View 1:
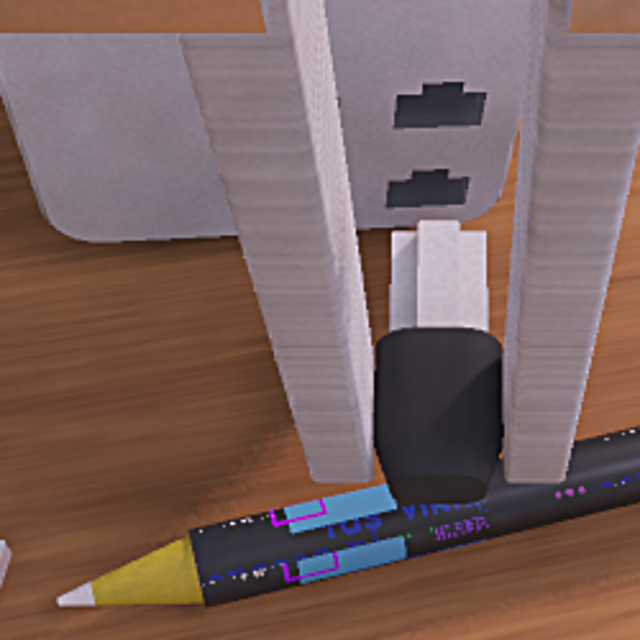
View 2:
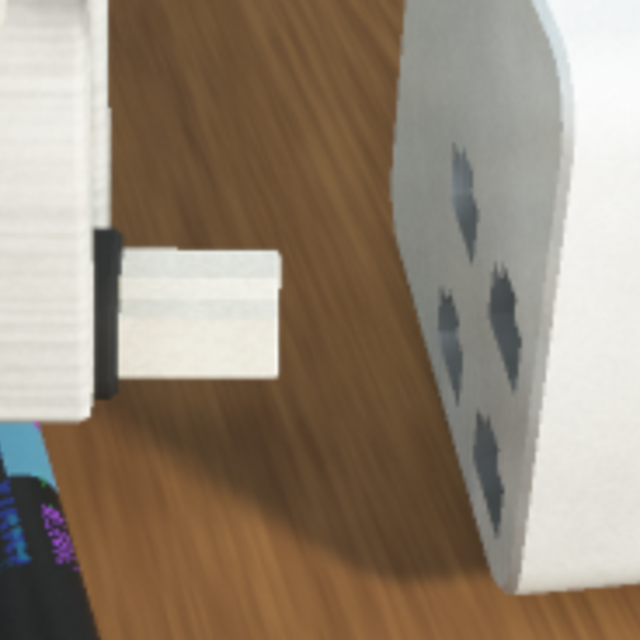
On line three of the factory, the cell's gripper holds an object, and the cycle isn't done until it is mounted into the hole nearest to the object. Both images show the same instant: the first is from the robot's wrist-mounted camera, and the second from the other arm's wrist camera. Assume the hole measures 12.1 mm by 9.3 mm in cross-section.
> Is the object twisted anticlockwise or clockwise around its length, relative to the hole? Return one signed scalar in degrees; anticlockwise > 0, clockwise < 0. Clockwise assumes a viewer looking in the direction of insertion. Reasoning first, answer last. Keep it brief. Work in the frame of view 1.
Across its leading end, its midline runs from [393, 244] to [485, 244]
Matched to the hole, that would run from [393, 241] to [485, 247]
So it's rolled about 6° anticlockwise
Final answer: +6
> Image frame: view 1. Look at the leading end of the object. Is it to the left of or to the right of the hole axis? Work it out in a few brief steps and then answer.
Leading end at [439, 244], hole at [439, 110]
Gap along the axis ≈ 21.7 mm
Pushed straight in, it lands at [419, 105]
Its miss has a component of 19.2 px to the left
Scale that way ≈ 7.49 px/mm
Offset = 19.2 / 7.49 = 2.6 mm
Final answer: left
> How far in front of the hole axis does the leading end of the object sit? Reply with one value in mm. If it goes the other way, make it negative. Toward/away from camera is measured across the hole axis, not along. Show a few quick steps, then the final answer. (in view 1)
View 1: leading end at [439, 244], hole at [439, 110]
View 2: leading end at [278, 313], hole at [504, 327]
Let g be the gap along the axis, d the offset away from view 1's camera, and s the offset to the right in view 1
s ≈ -2.6 mm
In view 1 it looks 16.1 mm out along the axis: 0.79 g + 0.61 d + 0.01 s = 16.1
In view 2 it looks -2.8 mm across the axis (down is positive): 0.86 d + 0.51 s = -2.8
Solving: g = 21.7 mm, d = -1.7 mm
Final answer: +1.7
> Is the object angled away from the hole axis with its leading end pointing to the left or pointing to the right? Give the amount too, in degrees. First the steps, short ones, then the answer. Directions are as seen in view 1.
Leading end at [439, 244]
30 mm back along its center line: [438, 466]
If it were straight, that would be at [472, 464]
The difference has a component of 33.7 px to the left
At about 8.61 px/mm, that's 33.7 / 8.61 = 3.9 mm
Its back end leans asin(3.9 / 30) = 7° that way, so its leading end points to the right
Final answer: 7° right
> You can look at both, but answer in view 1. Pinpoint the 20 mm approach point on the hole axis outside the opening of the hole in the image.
[459, 237]
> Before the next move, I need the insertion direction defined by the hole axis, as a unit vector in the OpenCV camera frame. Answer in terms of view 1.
[-0.13, -0.91, 0.40]
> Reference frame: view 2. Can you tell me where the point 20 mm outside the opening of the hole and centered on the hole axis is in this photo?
[299, 341]
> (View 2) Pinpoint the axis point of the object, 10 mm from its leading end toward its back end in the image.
[172, 313]
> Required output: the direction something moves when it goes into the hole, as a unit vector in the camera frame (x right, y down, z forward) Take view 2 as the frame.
[0.98, -0.03, 0.20]
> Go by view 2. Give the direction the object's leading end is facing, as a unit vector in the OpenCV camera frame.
[1.00, 0.02, 0.08]
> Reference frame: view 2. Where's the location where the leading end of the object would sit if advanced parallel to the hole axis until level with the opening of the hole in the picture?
[499, 298]
